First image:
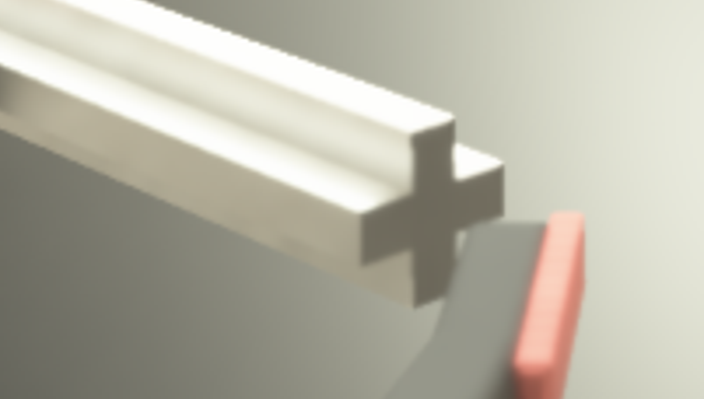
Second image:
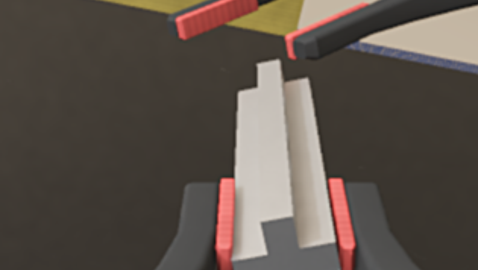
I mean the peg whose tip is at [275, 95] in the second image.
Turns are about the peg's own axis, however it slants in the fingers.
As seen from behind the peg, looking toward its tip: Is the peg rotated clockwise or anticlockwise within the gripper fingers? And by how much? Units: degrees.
Anticlockwise, 12°
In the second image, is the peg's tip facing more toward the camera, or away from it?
Away
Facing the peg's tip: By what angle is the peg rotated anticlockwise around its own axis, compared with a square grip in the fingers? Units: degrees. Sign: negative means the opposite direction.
-12
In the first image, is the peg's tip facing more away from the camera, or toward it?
Toward
